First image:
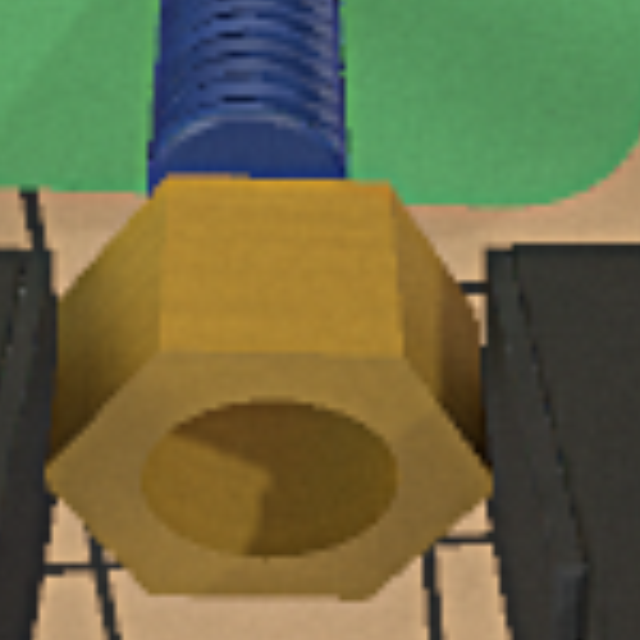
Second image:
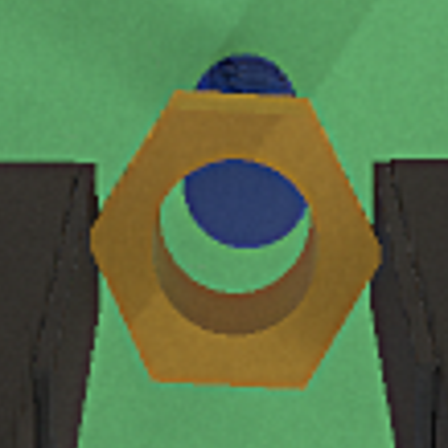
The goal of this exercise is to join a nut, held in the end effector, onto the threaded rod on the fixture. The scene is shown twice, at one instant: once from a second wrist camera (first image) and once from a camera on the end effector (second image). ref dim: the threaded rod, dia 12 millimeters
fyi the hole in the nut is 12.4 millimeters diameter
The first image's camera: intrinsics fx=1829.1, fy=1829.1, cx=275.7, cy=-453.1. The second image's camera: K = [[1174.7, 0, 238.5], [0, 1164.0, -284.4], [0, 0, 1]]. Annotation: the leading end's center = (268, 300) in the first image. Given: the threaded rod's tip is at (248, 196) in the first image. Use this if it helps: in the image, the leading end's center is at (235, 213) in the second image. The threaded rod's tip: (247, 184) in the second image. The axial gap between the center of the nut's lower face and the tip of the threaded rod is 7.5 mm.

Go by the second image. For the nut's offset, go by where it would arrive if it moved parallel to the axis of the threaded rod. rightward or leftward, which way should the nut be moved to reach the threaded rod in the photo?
rightward

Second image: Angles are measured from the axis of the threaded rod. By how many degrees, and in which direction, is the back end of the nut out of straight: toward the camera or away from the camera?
6°, toward the camera

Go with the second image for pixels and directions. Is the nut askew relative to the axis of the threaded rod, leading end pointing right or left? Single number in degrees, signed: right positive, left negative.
0
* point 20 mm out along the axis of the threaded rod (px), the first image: (245, 505)
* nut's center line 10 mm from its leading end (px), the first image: (269, 478)
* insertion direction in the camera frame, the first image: [-0.01, -0.40, 0.92]
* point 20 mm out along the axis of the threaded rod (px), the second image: (251, 277)
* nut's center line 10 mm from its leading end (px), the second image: (235, 245)
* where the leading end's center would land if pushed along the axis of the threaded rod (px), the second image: (235, 182)
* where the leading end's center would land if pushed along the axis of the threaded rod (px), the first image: (267, 198)
